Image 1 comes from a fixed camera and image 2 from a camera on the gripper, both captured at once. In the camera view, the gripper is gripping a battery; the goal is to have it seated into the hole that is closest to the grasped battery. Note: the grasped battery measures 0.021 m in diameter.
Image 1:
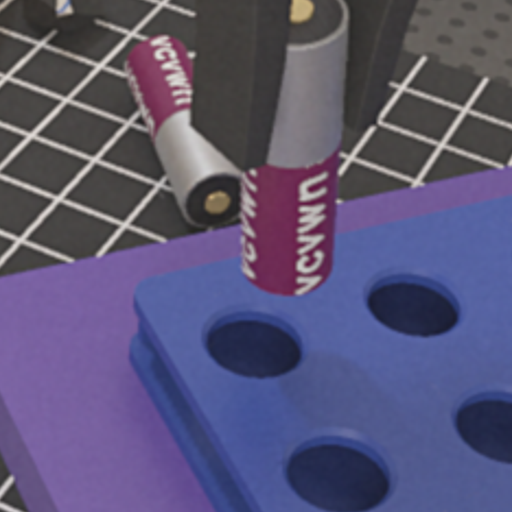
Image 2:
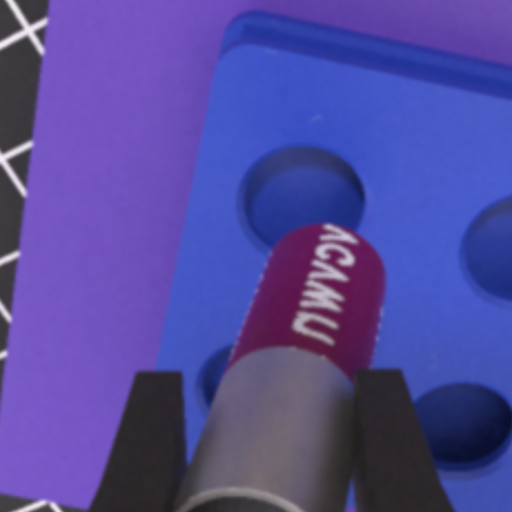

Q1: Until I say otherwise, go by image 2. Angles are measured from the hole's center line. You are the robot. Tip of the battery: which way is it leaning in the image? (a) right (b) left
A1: a
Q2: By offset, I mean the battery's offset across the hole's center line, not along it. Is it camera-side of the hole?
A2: No.
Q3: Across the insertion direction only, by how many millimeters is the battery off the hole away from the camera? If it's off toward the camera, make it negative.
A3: +2.1 mm
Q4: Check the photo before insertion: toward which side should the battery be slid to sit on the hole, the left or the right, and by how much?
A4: The left, 4.0 mm
